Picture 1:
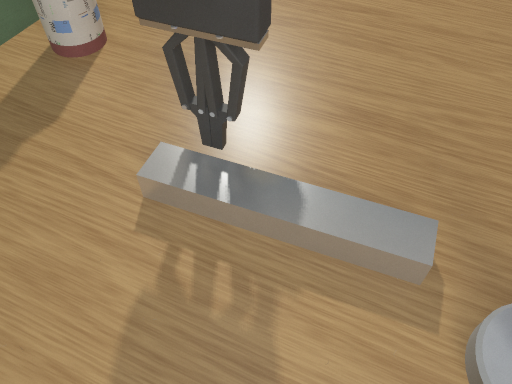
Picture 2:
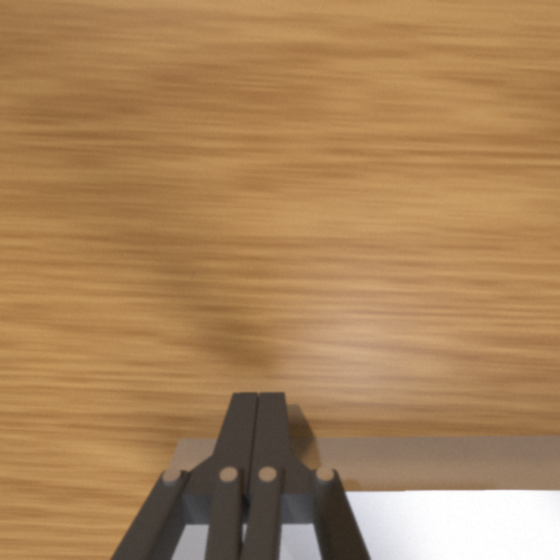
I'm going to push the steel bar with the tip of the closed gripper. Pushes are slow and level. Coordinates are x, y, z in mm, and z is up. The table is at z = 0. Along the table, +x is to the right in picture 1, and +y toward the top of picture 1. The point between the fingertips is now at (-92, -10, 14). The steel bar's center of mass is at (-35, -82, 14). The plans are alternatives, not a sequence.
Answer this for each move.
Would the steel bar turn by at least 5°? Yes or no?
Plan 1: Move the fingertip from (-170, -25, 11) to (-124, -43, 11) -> No
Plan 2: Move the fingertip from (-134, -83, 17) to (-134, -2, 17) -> Yes
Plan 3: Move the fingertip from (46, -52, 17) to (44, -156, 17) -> Yes
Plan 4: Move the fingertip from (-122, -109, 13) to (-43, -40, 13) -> Yes
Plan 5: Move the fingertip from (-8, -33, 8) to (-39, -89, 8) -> No
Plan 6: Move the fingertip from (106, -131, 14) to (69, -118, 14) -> No
